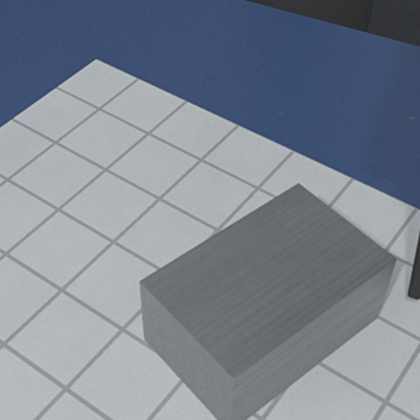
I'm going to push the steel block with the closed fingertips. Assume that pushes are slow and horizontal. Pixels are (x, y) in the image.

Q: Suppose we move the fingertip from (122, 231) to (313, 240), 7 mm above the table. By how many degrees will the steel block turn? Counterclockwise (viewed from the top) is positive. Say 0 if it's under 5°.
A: -19
